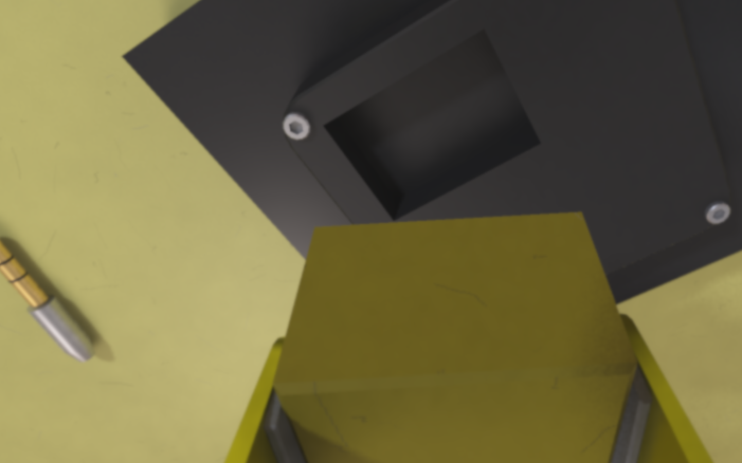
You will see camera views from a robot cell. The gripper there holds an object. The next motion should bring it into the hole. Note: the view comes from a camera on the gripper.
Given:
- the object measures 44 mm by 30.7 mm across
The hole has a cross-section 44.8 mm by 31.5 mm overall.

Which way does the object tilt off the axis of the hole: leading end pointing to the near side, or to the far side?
near side
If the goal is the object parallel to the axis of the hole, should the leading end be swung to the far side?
yes
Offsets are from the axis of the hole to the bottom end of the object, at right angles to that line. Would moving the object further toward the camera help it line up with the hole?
Yes
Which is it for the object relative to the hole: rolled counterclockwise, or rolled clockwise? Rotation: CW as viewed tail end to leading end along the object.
clockwise
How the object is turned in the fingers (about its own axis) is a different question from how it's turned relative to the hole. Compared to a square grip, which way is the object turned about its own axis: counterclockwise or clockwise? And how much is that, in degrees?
0 degrees
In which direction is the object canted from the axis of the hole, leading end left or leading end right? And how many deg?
right, 1 degree
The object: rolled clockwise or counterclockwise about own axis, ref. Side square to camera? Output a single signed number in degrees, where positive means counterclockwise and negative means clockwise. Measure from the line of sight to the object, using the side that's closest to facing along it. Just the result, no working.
1
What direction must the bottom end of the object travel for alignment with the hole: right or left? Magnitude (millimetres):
left, 2.1 mm
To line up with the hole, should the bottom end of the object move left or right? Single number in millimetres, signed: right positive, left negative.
-2.1
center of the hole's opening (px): (434, 134)
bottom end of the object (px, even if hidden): (452, 284)
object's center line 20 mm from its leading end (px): (456, 369)
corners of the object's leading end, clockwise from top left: (322, 227), (573, 213), (560, 332), (351, 344)
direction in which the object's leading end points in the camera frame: [-0.05, -0.65, 0.76]
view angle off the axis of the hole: 22 degrees
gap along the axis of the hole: 51.7 mm
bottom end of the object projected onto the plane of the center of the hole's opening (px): (444, 165)
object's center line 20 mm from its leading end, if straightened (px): (458, 362)
